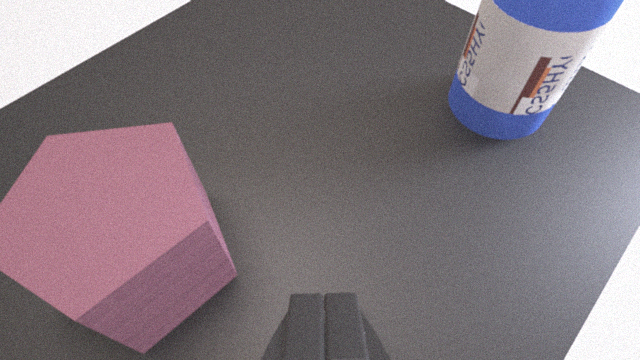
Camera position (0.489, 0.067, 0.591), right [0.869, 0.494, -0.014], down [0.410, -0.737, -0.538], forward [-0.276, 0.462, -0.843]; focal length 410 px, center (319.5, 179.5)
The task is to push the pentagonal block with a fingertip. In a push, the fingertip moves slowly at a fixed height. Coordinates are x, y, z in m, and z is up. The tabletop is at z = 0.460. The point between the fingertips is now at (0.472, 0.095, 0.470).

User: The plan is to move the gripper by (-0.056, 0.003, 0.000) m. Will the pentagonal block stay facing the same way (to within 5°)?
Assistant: No
